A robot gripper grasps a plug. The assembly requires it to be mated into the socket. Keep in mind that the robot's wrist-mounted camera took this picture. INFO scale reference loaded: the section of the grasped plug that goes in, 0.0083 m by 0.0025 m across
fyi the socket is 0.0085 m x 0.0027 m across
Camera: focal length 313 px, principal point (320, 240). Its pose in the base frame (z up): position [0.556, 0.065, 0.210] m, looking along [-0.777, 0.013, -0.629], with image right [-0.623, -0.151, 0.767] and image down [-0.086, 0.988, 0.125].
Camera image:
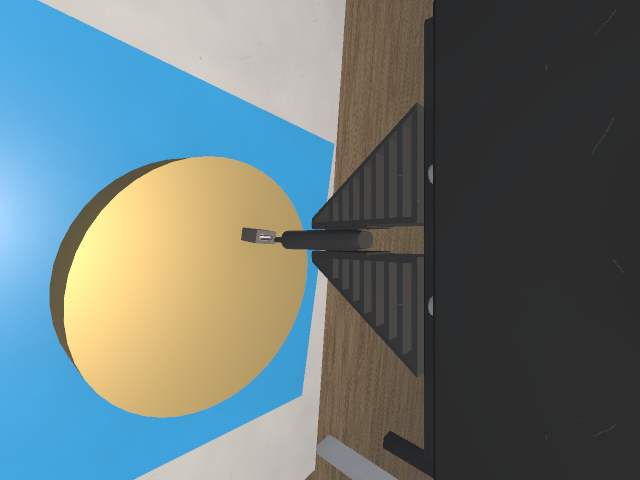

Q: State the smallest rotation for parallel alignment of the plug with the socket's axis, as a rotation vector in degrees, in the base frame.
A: [-7, -3, 0]

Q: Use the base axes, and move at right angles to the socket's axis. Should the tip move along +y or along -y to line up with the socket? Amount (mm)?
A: 0 mm

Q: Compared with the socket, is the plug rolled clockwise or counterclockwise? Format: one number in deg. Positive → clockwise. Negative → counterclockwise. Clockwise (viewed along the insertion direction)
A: -3

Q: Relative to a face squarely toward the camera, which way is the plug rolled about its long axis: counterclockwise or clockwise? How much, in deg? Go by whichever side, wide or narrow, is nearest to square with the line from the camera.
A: 0 degrees

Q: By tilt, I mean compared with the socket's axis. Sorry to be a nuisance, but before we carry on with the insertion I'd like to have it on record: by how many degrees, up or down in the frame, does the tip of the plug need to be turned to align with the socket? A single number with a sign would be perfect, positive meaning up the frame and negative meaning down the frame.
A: +7°

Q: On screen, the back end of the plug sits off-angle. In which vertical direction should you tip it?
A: Down

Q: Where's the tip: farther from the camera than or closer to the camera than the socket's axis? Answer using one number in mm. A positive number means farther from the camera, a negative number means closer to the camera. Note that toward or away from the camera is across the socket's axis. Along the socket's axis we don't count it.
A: 0

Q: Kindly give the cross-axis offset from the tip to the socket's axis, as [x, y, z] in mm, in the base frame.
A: [0.1, 0.0, 0.0]

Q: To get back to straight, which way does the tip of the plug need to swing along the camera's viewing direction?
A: Toward the camera

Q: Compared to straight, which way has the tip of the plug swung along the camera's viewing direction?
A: Away from the camera
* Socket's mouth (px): (266, 237)
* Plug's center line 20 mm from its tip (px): (312, 239)
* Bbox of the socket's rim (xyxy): [259, 234, 272, 240]
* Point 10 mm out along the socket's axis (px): (280, 239)
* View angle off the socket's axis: 41 degrees
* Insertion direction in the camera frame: [-0.77, -0.13, 0.63]
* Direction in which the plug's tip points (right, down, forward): [-0.74, 0.00, 0.67]
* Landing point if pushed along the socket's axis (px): (266, 237)
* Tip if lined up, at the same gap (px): (280, 239)
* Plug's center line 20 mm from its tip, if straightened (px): (313, 245)
